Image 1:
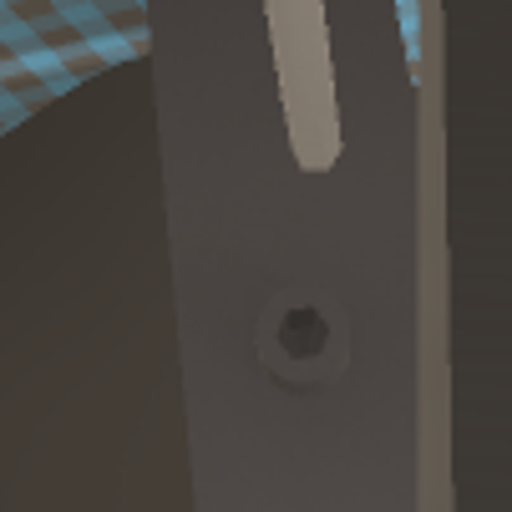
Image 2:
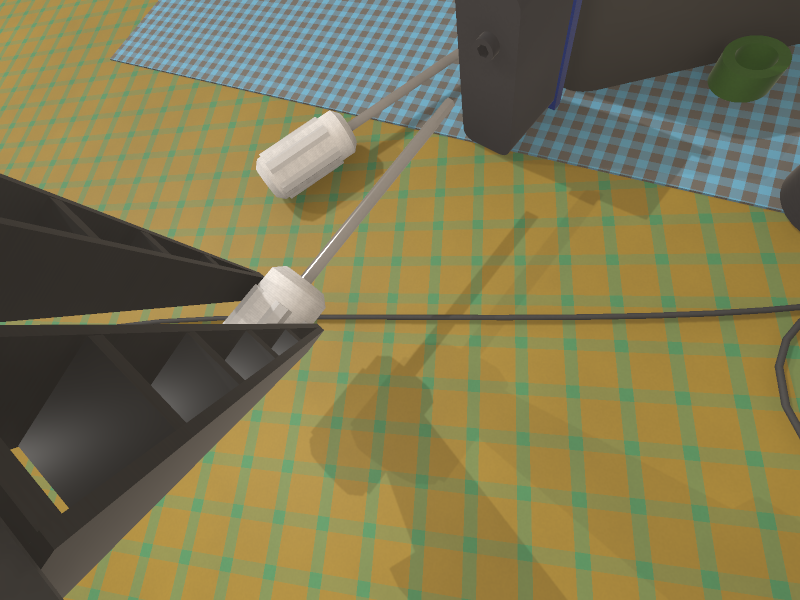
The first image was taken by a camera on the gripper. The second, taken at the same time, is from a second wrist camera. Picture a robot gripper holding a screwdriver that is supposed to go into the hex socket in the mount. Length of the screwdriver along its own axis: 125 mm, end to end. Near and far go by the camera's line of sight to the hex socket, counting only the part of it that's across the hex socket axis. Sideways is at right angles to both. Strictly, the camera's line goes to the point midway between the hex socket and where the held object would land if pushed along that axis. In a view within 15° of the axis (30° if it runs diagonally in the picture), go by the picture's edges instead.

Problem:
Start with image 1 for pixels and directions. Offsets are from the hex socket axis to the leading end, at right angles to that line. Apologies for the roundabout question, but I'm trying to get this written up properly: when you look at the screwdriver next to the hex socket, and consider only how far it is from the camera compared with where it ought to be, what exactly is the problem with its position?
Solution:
It's too far from the camera
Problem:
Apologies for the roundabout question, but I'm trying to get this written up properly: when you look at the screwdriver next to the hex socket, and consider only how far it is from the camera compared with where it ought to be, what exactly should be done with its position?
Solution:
Move it closer to the camera
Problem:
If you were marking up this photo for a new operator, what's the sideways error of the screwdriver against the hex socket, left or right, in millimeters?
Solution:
Right, 2.0 mm
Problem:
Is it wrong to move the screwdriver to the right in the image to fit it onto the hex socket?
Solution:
Yes
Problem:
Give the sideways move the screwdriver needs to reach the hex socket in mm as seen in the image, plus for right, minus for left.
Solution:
-2.0 mm
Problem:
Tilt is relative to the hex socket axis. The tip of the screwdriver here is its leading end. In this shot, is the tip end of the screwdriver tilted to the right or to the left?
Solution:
It's tilted to the right.
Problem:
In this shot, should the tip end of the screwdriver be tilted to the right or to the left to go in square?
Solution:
It should be tilted to the left.
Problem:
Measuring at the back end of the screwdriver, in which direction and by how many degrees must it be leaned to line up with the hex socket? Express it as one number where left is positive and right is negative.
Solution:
-3°
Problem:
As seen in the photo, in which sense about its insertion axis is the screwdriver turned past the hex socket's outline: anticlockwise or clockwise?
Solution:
clockwise
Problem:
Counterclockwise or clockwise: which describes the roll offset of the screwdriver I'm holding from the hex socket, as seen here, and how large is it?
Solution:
Clockwise, 11°.
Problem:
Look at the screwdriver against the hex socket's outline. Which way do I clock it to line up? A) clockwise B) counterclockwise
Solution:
B
